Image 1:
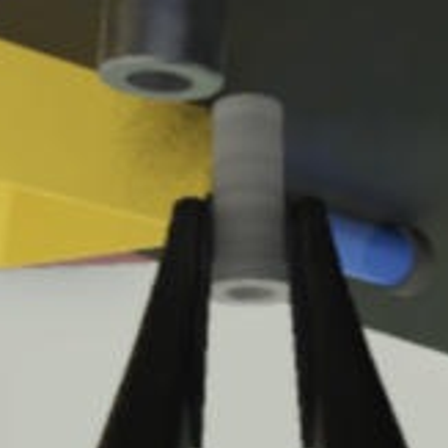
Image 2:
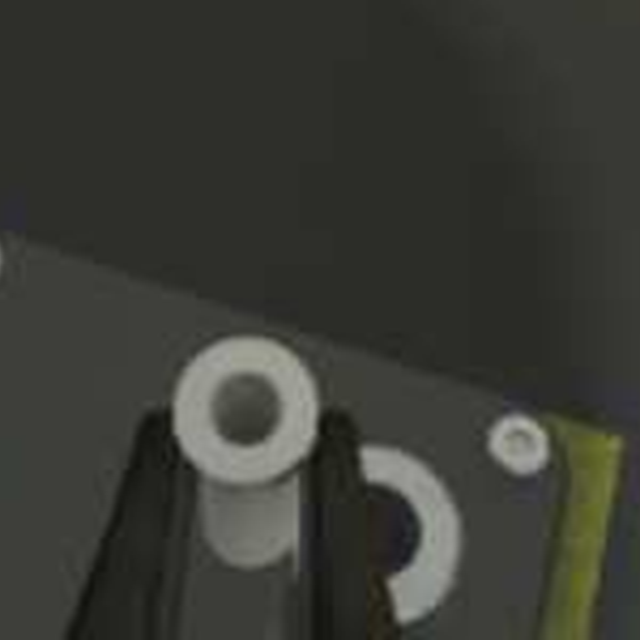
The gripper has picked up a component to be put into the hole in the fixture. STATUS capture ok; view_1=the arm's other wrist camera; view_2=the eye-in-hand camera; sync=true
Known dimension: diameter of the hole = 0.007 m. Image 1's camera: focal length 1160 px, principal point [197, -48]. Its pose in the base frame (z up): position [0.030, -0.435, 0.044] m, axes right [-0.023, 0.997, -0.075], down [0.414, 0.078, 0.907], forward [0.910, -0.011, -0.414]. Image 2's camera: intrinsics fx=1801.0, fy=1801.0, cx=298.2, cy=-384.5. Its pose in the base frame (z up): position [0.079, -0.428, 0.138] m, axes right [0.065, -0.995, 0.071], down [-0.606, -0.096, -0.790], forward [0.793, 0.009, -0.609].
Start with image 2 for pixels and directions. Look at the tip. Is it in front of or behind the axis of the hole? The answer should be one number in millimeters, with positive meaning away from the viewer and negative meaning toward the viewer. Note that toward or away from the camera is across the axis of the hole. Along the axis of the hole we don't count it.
-1.9

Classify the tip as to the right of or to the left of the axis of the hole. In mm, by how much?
Left, 8.8 mm

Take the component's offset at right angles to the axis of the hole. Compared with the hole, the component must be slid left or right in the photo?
Right

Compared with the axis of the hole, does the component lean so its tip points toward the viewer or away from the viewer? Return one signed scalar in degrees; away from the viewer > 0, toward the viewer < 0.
7

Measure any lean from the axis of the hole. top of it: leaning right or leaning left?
left

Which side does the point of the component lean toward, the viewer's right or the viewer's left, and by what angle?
The viewer's right, 3°
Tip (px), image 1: [247, 108]
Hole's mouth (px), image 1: [159, 82]
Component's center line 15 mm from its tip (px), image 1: [249, 259]
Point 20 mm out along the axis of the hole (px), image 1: [140, 286]
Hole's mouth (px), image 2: [374, 529]
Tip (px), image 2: [250, 515]
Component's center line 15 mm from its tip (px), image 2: [246, 428]
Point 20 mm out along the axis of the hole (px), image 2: [403, 381]
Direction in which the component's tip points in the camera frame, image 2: [0.00, 0.72, 0.69]
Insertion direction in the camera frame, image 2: [-0.07, 0.79, 0.61]
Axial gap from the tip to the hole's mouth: 2.3 mm
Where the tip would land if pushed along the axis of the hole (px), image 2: [249, 531]
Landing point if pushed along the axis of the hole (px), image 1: [248, 85]

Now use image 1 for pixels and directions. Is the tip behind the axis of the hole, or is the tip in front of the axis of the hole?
In front

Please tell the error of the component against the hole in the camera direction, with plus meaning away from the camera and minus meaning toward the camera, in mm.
-1.0 mm
